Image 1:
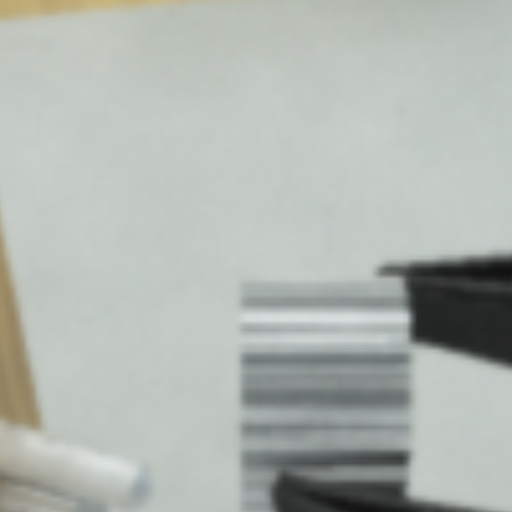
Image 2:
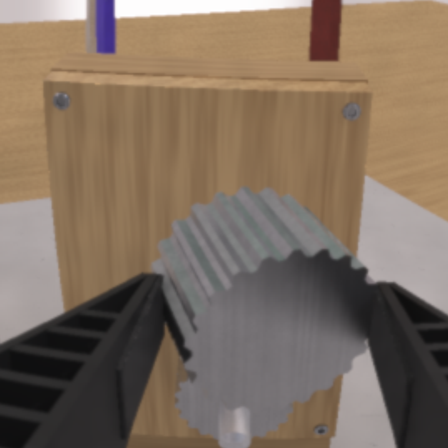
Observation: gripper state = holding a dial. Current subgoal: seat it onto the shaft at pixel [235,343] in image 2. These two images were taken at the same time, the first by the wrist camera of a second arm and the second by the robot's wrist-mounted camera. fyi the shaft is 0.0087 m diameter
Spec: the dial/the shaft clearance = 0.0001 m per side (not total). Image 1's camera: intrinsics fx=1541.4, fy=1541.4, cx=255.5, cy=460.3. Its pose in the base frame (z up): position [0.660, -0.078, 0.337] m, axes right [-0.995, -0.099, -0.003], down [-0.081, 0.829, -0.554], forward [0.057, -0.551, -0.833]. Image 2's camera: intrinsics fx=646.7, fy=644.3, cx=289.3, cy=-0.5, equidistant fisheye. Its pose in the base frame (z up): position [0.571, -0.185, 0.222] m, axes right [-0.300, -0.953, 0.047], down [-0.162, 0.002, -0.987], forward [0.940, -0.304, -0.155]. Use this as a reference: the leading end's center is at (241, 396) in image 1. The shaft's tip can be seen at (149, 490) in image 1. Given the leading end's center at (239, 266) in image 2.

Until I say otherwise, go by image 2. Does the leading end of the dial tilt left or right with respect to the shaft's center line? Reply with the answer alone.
left
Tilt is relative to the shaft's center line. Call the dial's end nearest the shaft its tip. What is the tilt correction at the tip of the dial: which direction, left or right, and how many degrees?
Right, 19.4°
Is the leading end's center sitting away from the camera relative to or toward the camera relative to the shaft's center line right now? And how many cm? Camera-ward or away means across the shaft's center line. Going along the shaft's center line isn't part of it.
3.4 cm toward
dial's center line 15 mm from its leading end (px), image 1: (342, 396)
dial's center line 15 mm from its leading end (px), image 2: (268, 309)
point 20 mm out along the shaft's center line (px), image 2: (235, 399)
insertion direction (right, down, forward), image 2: [-0.07, -0.16, 0.98]
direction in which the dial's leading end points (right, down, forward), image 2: [-0.40, -0.16, 0.90]
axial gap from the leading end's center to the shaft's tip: 1.7 cm
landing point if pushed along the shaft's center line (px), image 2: (239, 226)
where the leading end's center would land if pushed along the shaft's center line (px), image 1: (137, 367)
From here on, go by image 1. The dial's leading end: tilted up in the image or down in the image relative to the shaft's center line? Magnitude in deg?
16.3° down
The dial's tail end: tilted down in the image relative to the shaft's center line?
no
